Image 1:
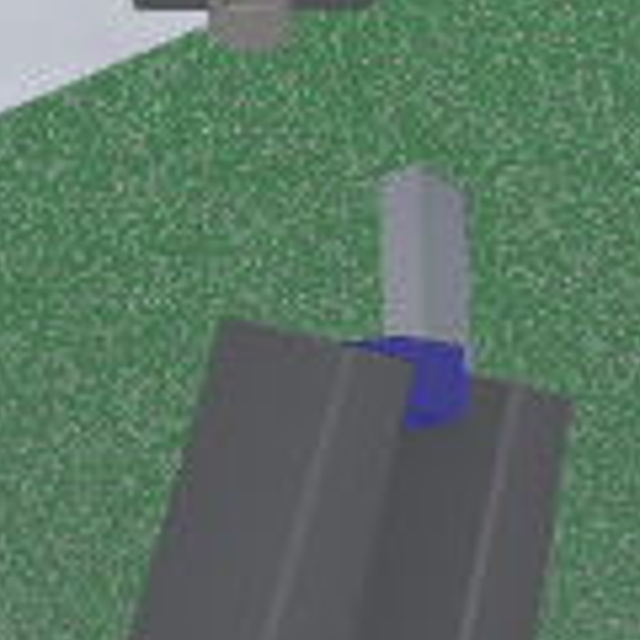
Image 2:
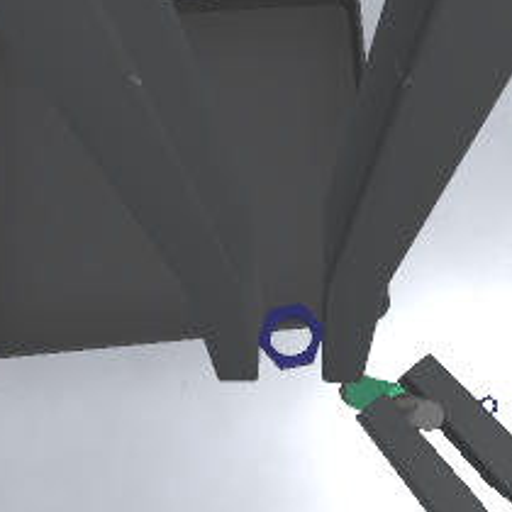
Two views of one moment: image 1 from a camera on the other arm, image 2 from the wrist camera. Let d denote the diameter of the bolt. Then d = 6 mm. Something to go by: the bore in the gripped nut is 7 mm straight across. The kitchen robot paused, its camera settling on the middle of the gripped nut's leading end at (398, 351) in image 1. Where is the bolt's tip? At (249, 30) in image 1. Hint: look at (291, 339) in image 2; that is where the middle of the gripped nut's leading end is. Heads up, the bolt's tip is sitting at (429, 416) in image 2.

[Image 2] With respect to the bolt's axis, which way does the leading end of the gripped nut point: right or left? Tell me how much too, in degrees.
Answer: 8° right

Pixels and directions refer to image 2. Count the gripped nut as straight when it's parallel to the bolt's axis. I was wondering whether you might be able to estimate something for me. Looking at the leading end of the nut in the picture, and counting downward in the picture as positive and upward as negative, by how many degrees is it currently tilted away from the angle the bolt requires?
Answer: +11°

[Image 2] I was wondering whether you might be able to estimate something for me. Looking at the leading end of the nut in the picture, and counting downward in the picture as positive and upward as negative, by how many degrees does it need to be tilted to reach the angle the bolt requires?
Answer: -11°

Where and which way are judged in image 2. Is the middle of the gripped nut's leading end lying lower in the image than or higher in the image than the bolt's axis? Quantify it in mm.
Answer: 14 mm higher

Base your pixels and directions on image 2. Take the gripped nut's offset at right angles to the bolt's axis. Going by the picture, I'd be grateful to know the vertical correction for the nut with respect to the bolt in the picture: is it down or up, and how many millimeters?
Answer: Down, 14 mm

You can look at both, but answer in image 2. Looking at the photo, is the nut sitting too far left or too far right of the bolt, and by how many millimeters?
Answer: Too far left, 27 mm

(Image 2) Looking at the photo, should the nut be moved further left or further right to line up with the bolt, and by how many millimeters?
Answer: Further right, 27 mm

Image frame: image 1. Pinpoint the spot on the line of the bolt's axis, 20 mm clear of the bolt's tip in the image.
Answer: (242, 290)

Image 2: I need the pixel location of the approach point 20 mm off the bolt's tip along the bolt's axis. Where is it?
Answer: (459, 427)

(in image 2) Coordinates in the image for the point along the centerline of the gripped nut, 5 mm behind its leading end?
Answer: (290, 334)

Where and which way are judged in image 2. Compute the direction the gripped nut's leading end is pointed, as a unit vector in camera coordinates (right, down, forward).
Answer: [0.00, 0.17, 0.98]

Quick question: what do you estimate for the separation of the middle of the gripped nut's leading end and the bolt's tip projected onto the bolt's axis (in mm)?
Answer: 11

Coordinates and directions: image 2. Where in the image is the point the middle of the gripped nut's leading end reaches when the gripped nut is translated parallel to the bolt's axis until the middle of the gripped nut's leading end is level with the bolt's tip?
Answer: (285, 339)

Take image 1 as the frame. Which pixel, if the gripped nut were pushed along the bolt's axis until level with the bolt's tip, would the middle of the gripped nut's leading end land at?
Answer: (395, 227)

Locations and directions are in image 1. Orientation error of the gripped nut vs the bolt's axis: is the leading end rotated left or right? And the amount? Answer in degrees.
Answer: 1° right
